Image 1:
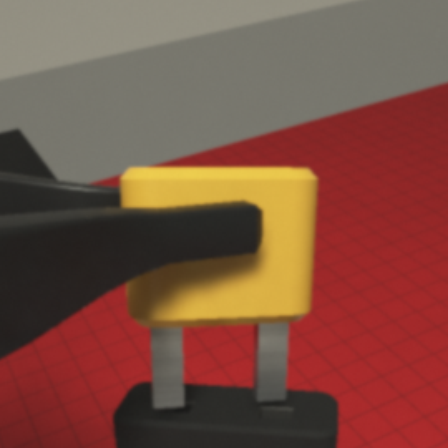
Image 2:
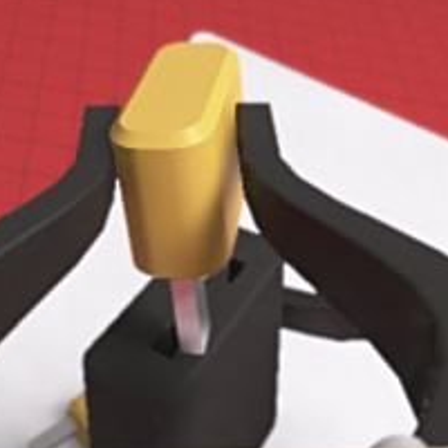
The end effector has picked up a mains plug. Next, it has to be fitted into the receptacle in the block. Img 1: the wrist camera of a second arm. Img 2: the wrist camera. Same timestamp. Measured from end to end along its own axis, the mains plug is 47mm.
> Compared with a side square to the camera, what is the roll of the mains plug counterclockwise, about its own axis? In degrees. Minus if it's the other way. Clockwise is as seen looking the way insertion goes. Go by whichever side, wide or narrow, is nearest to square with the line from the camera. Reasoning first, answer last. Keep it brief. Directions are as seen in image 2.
Across its tip, its midline runs from [197, 298] to [218, 299]
Square to the camera, that would run from [197, 300] to [218, 297]
So it's rolled about 17° clockwise
Final answer: -17

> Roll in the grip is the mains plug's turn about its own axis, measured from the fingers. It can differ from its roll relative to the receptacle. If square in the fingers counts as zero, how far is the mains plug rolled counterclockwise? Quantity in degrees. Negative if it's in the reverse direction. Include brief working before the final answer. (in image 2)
Across its tip, its midline runs from [197, 298] to [218, 299]
Square in the fingers, that would run from [197, 300] to [218, 298]
So it's rolled about 14° clockwise
Final answer: -14

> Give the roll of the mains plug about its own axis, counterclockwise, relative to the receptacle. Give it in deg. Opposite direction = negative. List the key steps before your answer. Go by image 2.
Across its tip, its midline runs from [197, 298] to [218, 299]
Matched to the receptacle, that would run from [199, 296] to [216, 302]
So it's rolled about 20° counterclockwise
Final answer: 20

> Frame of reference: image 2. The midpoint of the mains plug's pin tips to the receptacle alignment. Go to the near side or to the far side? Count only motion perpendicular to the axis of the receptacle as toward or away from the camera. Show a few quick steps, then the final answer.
Image 2: tip at [208, 299], receptacle at [201, 302]
Image 1: tip at [219, 402], receptacle at [225, 409]
Let g be the gap along the axis, d the offset away from image 2's camera, and s the offset to the right in image 2
s ≈ 1.2 mm
In image 2 it looks 0.5 mm out along the axis: 0.71 g + 0.7 d = 0.5
In image 1 it looks -1.3 mm across the axis (right is positive): 0.93 d + 0.37 s = -1.3
Solving: g = 2.6 mm, d = -1.9 mm
Final answer: far side

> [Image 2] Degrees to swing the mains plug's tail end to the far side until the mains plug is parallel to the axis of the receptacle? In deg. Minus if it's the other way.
-3

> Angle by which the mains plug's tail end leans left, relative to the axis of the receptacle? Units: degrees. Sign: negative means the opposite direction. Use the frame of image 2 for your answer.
6

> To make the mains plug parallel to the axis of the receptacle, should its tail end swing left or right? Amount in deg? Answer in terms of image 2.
6° right
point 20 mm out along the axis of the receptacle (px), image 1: [224, 322]
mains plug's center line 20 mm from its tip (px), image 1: [219, 310]
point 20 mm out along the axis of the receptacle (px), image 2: [201, 220]
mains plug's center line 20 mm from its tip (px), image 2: [196, 212]
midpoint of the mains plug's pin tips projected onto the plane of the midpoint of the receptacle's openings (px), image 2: [208, 309]
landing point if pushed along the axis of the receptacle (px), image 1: [219, 413]
